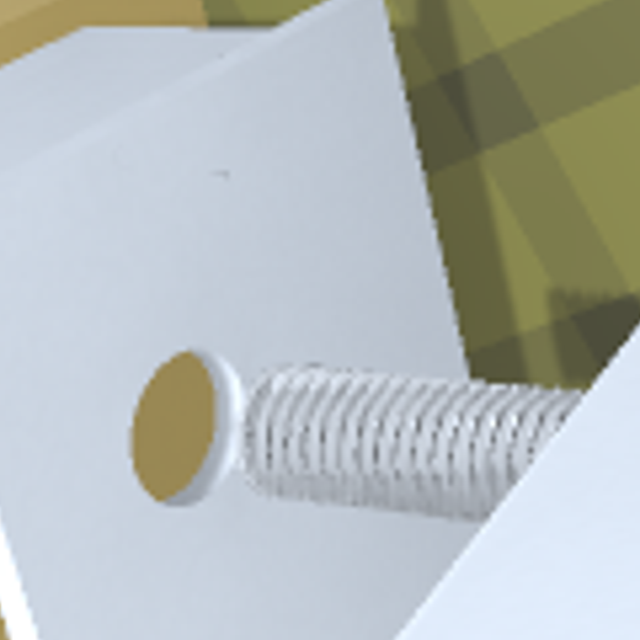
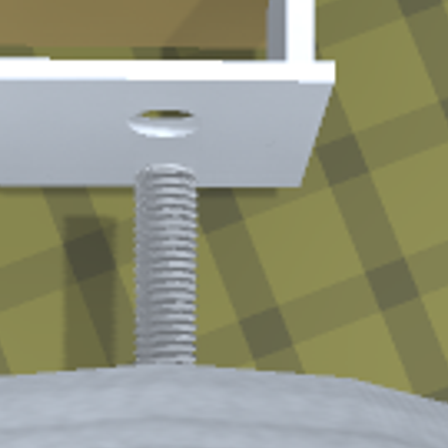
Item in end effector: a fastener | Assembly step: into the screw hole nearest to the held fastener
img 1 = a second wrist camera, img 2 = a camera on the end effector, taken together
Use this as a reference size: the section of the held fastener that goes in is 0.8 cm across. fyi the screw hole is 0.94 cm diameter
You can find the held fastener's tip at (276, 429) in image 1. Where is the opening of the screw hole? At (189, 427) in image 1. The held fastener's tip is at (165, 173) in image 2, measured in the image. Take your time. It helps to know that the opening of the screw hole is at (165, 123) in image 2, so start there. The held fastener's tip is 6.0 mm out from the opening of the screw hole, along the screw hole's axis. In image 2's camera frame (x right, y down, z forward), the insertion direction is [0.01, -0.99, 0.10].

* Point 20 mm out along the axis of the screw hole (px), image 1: (462, 462)
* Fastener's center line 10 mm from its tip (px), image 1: (413, 444)
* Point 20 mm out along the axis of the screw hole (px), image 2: (163, 283)
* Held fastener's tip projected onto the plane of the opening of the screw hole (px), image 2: (166, 125)
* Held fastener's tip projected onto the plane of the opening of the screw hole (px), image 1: (198, 419)
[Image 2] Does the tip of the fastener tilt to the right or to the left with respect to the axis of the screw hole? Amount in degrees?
Left, 1°
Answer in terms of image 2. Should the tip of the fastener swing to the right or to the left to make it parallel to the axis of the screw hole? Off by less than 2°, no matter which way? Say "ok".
ok
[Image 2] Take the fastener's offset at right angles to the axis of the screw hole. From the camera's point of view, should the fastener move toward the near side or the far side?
Toward the near side.
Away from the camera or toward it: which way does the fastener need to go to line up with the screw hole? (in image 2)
toward
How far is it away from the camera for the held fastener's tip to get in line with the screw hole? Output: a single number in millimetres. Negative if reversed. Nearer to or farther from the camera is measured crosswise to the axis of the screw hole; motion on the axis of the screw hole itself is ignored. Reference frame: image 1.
-0.6
